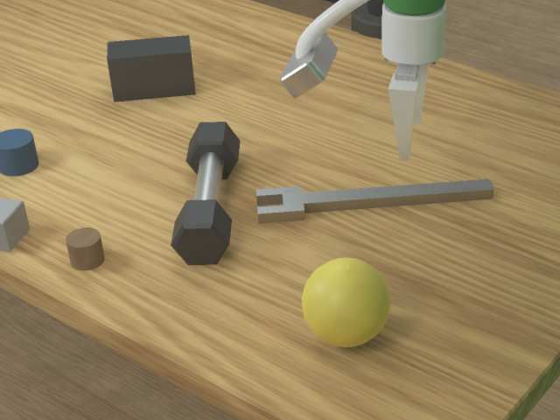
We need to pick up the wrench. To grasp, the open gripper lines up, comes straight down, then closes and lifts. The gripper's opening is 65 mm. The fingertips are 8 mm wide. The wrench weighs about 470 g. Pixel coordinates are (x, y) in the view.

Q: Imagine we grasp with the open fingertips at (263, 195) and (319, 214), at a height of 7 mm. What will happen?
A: A finger hits the wrench on the way in.
